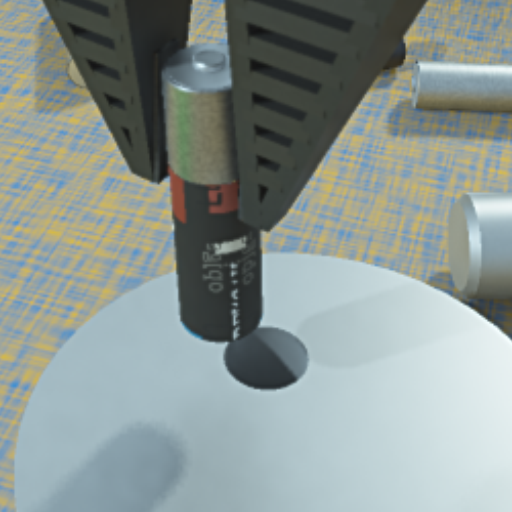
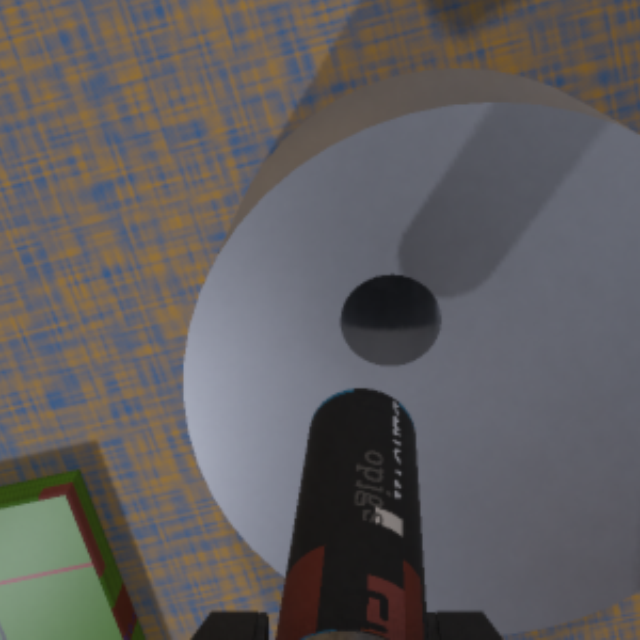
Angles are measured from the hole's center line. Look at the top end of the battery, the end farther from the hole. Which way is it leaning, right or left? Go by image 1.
Left
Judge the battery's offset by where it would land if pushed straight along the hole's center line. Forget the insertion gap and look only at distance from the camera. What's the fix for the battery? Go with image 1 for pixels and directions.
Move it away from the camera.
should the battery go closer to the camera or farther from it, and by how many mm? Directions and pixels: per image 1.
farther from the camera, 4.7 mm
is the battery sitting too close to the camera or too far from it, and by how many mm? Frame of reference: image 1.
too close to the camera, 4.7 mm
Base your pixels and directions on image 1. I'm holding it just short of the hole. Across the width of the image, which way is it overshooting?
To the left.
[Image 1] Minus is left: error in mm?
-8.2 mm
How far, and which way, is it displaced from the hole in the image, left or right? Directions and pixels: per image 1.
8.2 mm left
